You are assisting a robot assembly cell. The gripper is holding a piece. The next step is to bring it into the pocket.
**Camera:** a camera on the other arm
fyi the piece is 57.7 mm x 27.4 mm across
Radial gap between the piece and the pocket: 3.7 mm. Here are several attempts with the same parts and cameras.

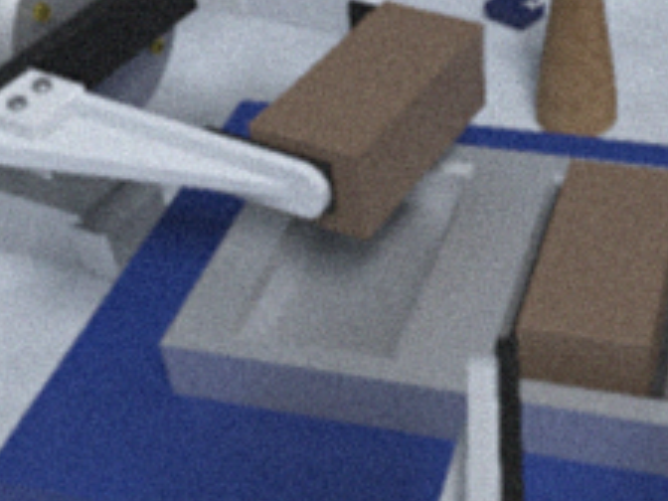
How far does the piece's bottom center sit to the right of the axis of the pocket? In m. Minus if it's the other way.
+0.0075
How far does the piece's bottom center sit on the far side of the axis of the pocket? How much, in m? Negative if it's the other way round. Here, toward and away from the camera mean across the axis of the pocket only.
+0.0175
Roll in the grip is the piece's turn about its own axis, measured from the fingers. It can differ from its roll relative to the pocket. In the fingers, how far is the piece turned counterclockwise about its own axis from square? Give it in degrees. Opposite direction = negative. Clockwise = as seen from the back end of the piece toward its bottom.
0.0
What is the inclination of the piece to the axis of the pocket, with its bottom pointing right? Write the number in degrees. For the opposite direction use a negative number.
-1.1
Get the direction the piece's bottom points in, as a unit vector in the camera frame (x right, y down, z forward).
[0.04, 0.74, 0.68]

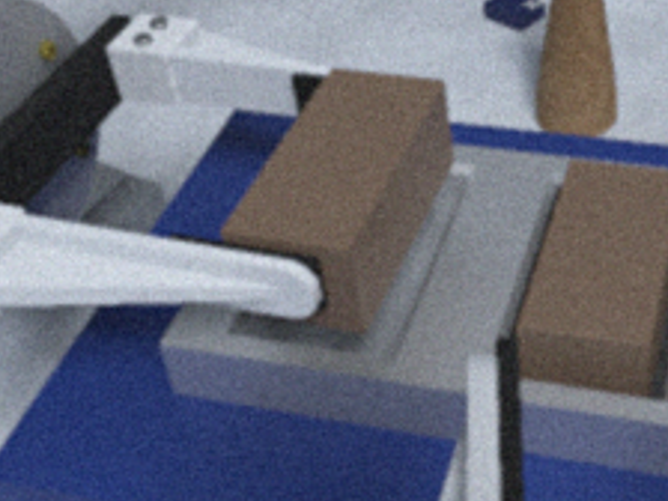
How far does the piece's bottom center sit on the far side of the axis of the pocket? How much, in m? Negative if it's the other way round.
-0.0093
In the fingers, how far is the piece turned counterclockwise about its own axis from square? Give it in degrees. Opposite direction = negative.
0.0
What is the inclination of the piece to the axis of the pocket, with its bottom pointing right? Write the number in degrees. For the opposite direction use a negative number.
+2.3
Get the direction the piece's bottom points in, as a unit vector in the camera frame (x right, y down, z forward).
[0.09, 0.73, 0.68]

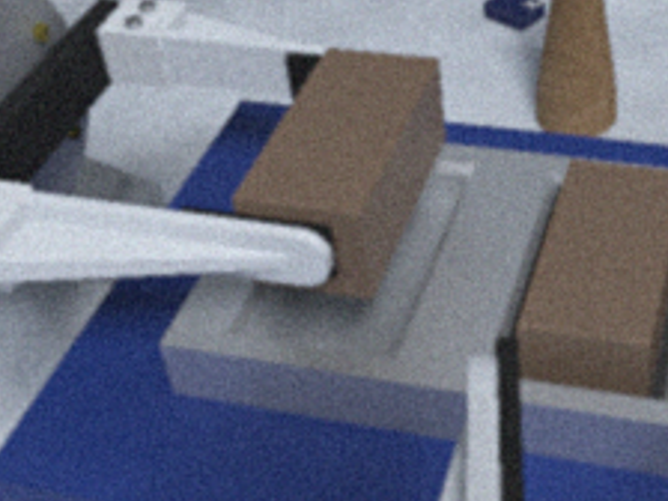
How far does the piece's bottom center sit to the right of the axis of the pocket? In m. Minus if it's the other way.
0.0000
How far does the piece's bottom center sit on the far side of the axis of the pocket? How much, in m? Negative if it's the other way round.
0.0000
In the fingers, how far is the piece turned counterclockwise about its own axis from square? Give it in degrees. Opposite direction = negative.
0.0
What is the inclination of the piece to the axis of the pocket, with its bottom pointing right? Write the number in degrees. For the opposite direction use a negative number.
0.0
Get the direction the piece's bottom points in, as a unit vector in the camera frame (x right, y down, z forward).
[0.06, 0.74, 0.67]

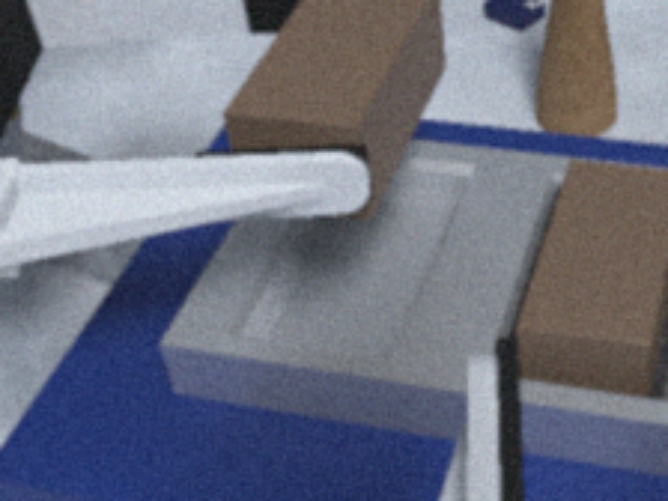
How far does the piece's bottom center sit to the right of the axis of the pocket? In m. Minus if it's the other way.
+0.0017
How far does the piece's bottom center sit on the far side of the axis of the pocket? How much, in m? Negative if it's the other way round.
+0.0028
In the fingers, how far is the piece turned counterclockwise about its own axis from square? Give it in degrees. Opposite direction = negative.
-14.6
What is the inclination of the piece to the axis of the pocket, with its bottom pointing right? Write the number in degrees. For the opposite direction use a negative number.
+0.1
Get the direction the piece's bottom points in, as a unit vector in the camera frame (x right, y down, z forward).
[0.06, 0.74, 0.67]

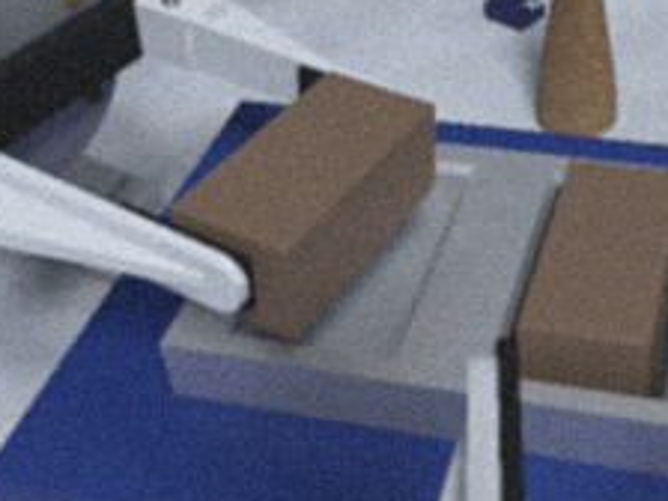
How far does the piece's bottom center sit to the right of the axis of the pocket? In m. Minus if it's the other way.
-0.0097
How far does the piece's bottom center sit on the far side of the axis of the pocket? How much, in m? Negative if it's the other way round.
-0.0102
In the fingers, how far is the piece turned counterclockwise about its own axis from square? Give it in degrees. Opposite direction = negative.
+2.0
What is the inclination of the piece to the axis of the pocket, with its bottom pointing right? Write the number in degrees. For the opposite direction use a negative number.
-4.6
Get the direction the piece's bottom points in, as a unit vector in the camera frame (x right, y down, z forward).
[-0.02, 0.74, 0.67]

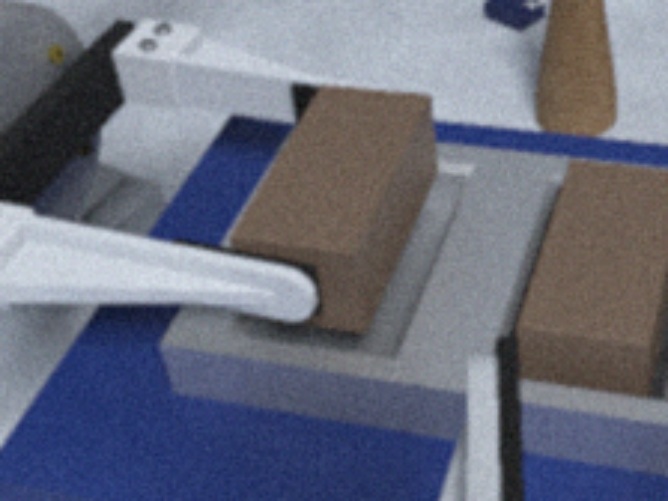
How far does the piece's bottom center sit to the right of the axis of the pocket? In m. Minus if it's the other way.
-0.0024
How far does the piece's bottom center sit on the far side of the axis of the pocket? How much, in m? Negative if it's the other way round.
+0.0011
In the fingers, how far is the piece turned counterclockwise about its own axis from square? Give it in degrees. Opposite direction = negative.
+3.3
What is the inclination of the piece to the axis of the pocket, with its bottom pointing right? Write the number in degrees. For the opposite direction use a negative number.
+0.3
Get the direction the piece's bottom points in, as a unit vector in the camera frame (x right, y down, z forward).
[0.06, 0.74, 0.67]

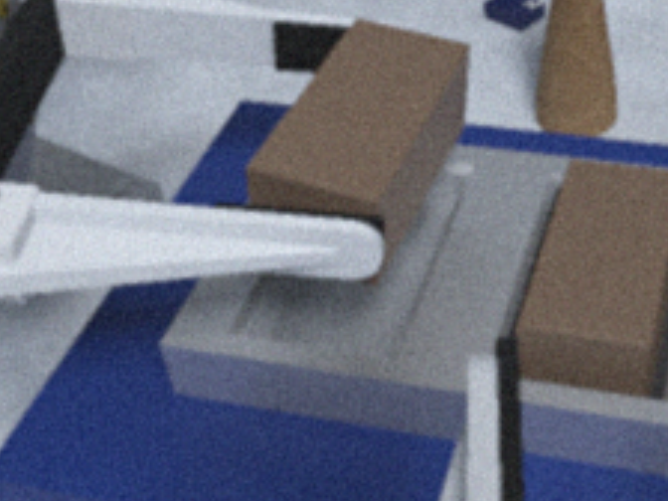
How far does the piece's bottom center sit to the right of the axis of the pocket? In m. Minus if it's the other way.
+0.0031
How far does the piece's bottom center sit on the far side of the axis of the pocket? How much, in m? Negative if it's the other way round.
-0.0028
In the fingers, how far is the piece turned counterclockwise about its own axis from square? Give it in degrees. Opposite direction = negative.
-14.7
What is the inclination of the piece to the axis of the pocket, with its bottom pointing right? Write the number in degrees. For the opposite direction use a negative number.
-6.0
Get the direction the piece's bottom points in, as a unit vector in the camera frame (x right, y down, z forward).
[-0.05, 0.71, 0.70]

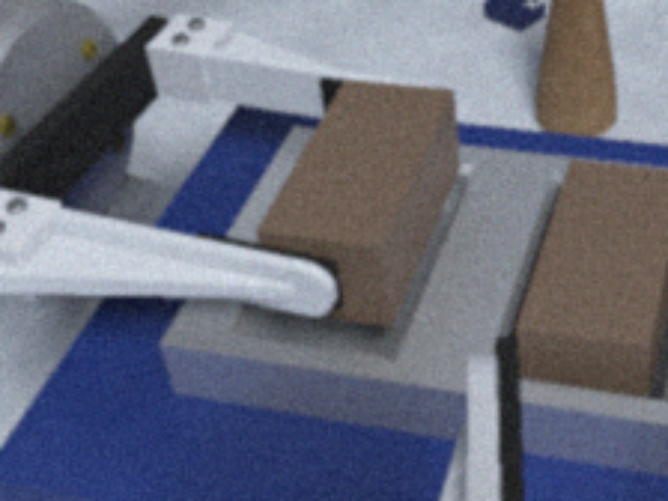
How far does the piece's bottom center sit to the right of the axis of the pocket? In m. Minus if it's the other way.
+0.0032
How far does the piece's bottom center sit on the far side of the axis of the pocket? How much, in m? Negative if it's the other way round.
+0.0014
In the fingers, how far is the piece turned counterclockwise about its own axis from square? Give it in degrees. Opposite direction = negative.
+5.6
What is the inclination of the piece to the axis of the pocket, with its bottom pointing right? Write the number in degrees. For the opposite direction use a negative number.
+0.3
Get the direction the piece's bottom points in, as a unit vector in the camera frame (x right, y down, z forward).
[0.06, 0.74, 0.67]
